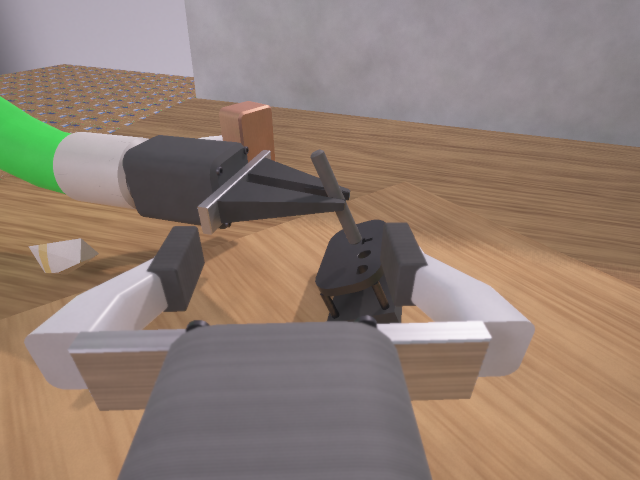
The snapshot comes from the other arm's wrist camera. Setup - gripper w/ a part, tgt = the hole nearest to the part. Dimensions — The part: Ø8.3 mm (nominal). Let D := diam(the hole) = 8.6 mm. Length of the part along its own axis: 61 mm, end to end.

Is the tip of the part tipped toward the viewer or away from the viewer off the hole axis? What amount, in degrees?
0°
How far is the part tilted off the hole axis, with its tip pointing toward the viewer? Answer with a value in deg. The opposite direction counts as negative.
0
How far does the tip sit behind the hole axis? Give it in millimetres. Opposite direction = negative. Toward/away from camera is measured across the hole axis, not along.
0.6
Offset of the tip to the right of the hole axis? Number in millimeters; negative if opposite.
-1.4
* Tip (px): [356, 242]
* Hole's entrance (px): [364, 254]
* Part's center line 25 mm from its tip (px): [340, 207]
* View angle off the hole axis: 61°
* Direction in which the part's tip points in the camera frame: [0.40, 0.81, 0.42]
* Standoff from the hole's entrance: 9.6 mm
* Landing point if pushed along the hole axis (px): [361, 254]
